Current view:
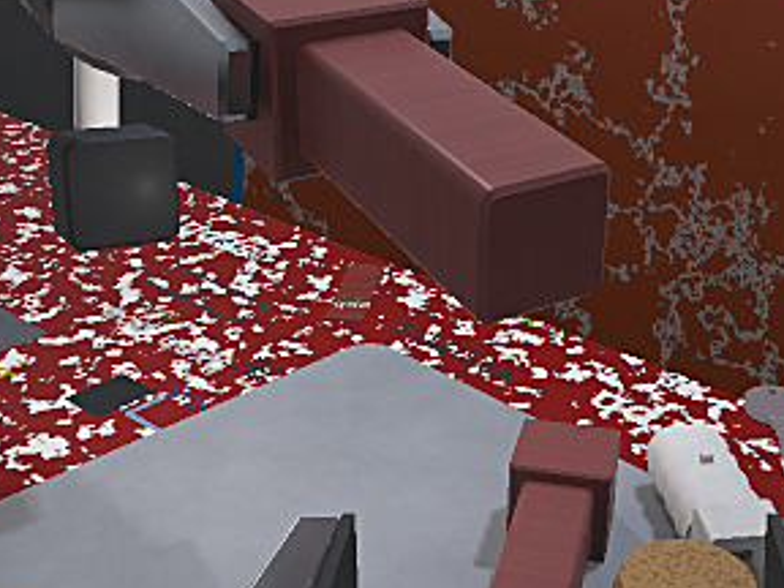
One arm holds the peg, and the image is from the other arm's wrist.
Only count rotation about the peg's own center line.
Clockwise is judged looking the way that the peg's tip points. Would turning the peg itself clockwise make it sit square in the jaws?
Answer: no
